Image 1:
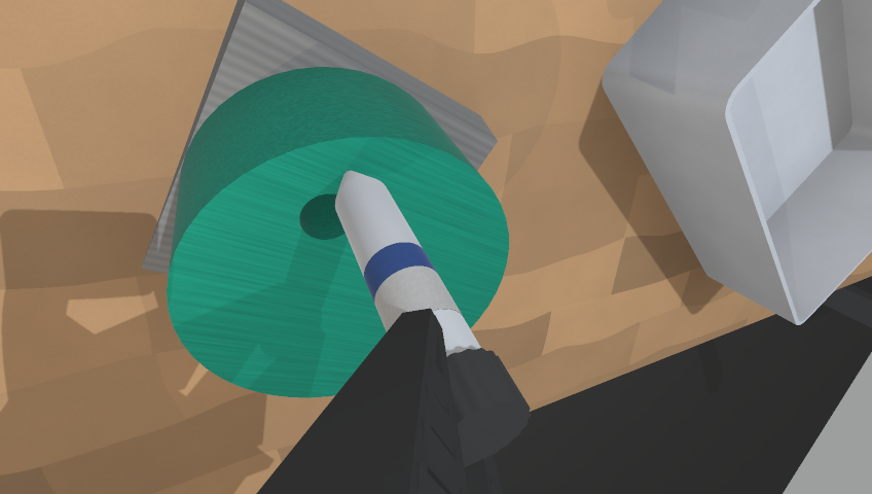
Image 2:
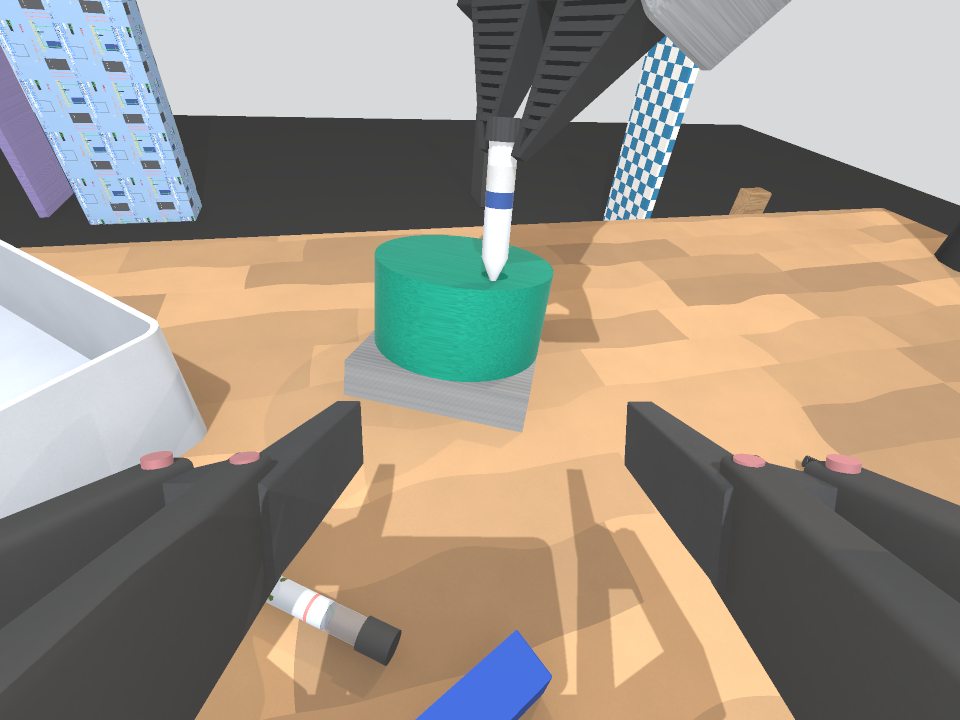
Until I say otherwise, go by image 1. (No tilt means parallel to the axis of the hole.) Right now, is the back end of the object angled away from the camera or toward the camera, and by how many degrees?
Away from the camera, 2 degrees
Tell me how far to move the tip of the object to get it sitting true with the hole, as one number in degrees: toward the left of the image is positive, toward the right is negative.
-2°
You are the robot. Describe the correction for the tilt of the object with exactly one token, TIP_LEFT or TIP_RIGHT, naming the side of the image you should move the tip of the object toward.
TIP_RIGHT
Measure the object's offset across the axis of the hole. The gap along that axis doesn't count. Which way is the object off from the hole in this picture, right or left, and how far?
Right, 7.7 mm
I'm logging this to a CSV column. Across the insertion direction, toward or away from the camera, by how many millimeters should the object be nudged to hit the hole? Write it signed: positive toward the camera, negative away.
-9.8
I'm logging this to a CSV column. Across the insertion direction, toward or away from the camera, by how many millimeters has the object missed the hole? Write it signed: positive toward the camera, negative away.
9.8
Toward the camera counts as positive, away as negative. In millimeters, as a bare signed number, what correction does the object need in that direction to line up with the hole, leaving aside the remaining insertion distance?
-9.8
